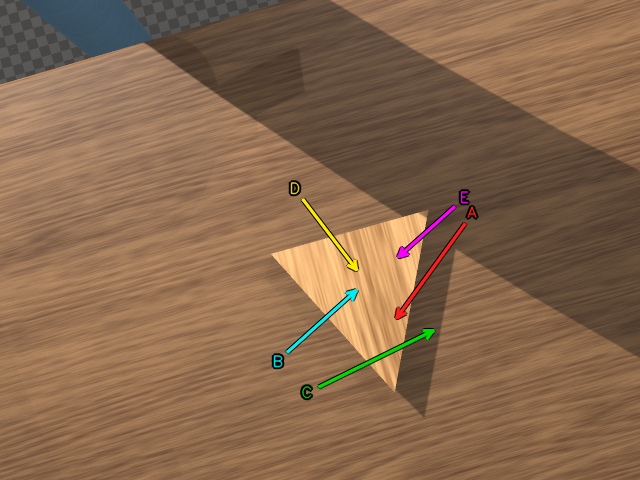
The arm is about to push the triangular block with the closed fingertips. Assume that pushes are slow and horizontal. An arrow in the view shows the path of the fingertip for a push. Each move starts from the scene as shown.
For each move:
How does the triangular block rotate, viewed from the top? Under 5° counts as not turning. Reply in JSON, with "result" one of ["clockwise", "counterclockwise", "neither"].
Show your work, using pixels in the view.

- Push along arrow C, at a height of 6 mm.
Center of mass: (363, 284)
Path: (319, 386) to (432, 330)
Looking along the push, its line passes 33 mm right of the center of mass.
Pushing on the right turns it counterclockwise.
Answer: {"result": "counterclockwise"}

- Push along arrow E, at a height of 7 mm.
Center of mass: (363, 284)
Path: (454, 207) to (399, 256)
Looking along the push, its line passes 1 mm left of the center of mass.
The fingertip meets that side 52° from head-on, so it slides along it, and the force ends up right of the center of mass.
That turns it counterclockwise.
Answer: {"result": "counterclockwise"}
